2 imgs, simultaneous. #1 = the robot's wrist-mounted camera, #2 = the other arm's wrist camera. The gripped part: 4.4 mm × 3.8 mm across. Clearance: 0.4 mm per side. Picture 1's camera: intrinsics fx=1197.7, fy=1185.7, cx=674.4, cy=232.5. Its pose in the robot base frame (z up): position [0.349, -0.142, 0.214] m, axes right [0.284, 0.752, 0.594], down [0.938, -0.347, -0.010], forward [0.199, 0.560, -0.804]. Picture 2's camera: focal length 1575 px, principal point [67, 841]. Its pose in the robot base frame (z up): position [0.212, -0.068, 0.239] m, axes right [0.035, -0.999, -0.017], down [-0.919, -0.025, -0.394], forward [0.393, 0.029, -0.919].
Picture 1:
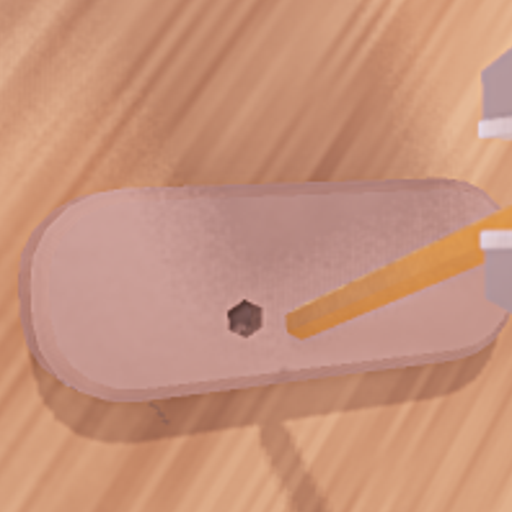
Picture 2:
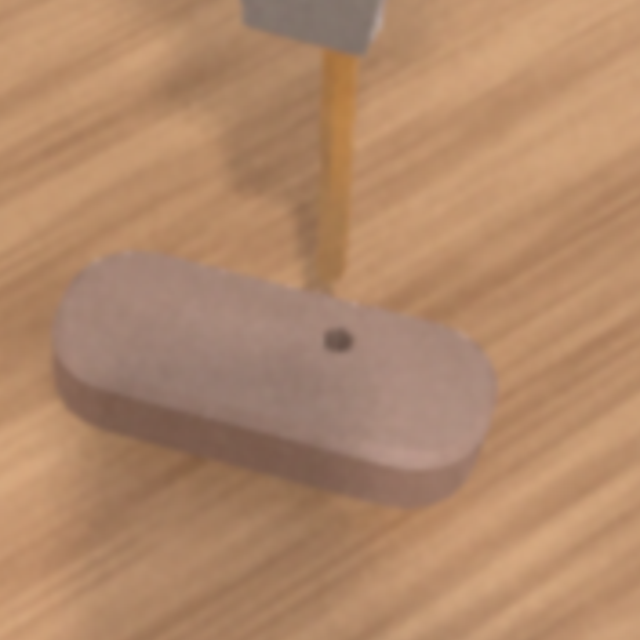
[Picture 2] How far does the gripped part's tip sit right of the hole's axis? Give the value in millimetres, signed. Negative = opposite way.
-2.8
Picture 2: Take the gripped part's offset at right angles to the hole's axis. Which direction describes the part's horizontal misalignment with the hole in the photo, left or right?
Left
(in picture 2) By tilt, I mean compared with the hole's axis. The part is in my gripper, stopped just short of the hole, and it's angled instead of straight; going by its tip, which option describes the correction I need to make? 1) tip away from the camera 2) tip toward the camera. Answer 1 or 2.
2
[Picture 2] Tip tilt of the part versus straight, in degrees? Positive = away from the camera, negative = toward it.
+12°
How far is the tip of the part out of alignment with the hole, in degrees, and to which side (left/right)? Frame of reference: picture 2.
5 degrees, right
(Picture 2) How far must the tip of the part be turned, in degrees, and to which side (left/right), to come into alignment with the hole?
5 degrees, left
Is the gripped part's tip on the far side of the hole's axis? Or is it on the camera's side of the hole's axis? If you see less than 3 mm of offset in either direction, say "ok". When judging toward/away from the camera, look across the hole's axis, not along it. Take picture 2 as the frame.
ok
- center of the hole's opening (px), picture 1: [245, 318]
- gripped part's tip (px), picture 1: [299, 323]
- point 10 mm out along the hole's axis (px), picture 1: [269, 322]
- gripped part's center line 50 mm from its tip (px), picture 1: [496, 234]
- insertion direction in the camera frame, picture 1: [-0.59, 0.01, 0.80]
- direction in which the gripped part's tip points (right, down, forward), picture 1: [-0.61, 0.23, 0.76]
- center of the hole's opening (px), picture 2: [337, 340]
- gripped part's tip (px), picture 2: [331, 271]
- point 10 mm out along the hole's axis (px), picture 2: [347, 293]
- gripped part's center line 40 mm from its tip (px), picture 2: [339, 82]
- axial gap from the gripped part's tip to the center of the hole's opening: 13.1 mm
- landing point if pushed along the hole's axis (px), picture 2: [319, 334]
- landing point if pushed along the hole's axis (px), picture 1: [266, 318]
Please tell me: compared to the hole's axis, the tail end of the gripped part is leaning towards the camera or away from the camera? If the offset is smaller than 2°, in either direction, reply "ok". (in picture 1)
ok
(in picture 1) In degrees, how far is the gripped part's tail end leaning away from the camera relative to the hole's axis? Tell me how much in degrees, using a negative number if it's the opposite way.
0
